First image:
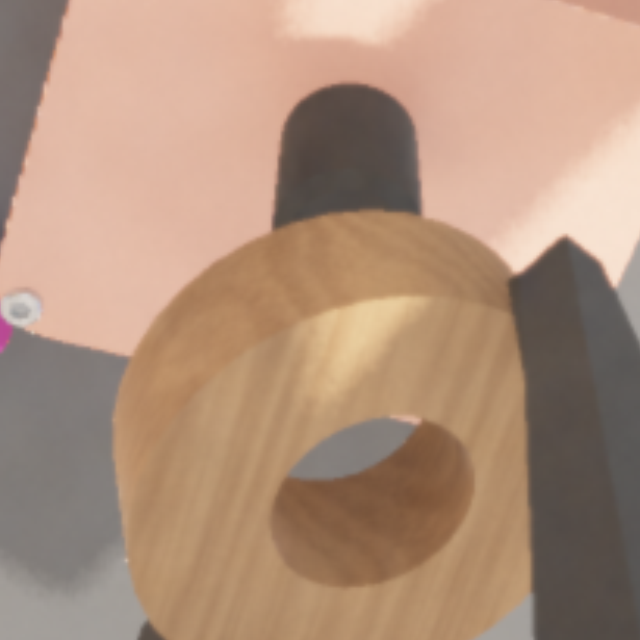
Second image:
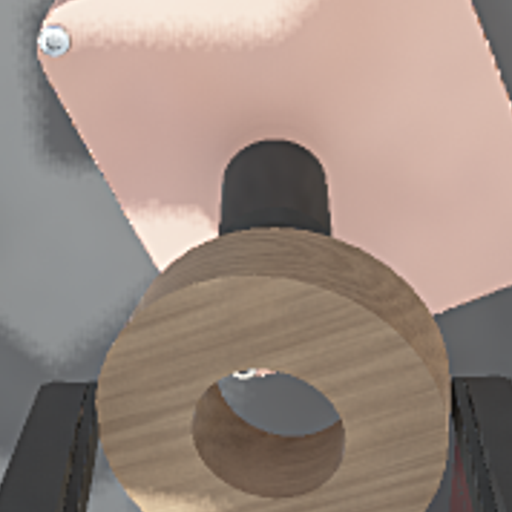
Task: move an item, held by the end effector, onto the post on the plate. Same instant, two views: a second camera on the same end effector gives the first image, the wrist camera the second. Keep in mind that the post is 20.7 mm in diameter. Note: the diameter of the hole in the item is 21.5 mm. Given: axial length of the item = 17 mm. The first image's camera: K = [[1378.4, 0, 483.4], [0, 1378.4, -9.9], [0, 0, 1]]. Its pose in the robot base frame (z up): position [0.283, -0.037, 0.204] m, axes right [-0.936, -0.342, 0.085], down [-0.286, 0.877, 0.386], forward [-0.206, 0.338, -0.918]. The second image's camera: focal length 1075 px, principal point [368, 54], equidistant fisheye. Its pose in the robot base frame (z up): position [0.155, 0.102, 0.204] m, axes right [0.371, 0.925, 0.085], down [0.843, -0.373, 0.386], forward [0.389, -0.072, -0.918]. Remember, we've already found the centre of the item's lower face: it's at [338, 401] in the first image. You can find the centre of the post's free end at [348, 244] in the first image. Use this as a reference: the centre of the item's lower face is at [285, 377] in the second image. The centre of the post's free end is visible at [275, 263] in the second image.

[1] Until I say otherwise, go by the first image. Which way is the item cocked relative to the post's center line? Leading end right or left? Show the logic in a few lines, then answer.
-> Leading end at [338, 401]
10 mm back along its center line: [359, 460]
If it were straight, that would be at [337, 464]
The difference has a component of 22.2 px right
At about 9.46 px/mm, that's 22.2 / 9.46 = 2.3 mm
Its rear end leans asin(2.3 / 10) = 13° that way, so its leading end points left
Final answer: left
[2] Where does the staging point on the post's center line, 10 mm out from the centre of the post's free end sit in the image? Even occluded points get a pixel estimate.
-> [347, 288]
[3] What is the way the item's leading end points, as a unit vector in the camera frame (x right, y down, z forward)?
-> [-0.32, -0.36, 0.88]
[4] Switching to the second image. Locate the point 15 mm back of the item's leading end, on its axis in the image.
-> [269, 430]
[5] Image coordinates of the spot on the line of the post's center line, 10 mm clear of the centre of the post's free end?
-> [276, 296]
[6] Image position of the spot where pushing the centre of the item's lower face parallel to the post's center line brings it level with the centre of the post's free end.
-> [282, 264]
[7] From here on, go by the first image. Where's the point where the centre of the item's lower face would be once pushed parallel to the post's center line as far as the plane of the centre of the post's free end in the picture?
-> [341, 248]
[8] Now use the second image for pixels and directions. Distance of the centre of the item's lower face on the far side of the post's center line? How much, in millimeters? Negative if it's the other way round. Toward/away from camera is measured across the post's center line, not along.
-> 0.2
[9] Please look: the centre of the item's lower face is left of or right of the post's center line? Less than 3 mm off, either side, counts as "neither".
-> neither
